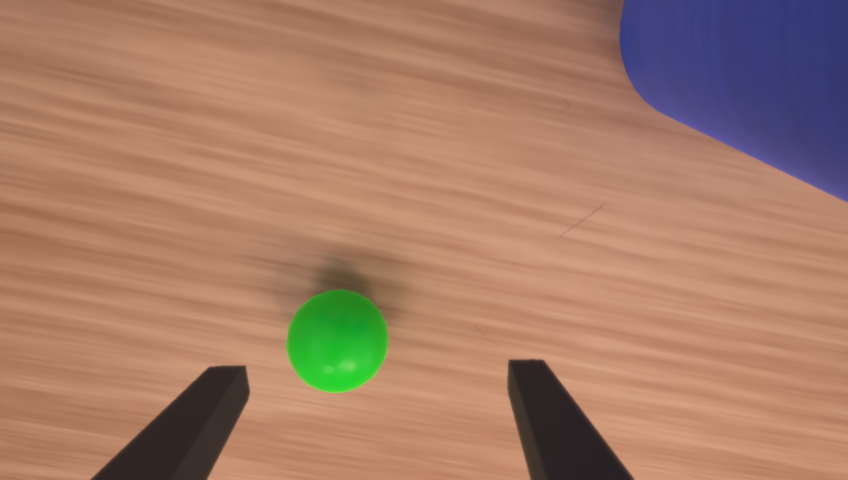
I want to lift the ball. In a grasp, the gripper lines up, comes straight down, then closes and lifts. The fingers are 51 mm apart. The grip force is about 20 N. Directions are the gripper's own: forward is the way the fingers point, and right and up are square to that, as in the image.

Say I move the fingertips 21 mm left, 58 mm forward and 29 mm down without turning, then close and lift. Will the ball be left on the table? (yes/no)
no

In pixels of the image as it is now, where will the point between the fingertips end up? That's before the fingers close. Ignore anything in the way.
(335, 345)

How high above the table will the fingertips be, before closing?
20 mm
